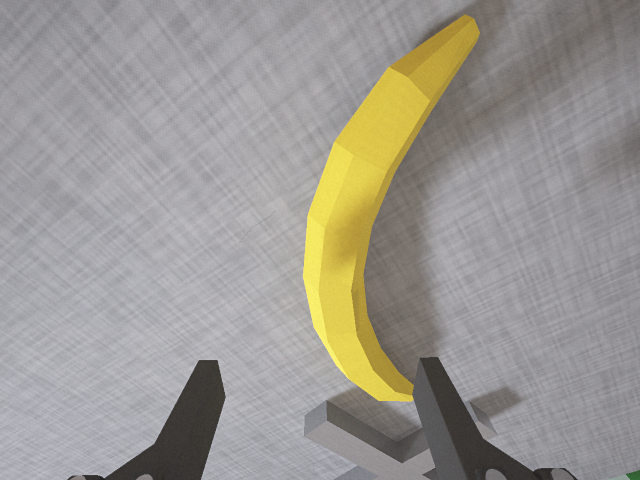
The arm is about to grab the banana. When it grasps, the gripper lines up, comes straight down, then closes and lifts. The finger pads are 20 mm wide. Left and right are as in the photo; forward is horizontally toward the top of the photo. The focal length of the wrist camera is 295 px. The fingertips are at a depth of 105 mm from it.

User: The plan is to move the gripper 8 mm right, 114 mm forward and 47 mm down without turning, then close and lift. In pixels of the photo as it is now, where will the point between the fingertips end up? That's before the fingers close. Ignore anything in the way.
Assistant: (340, 14)

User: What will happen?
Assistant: A finger hits the banana on the way in.
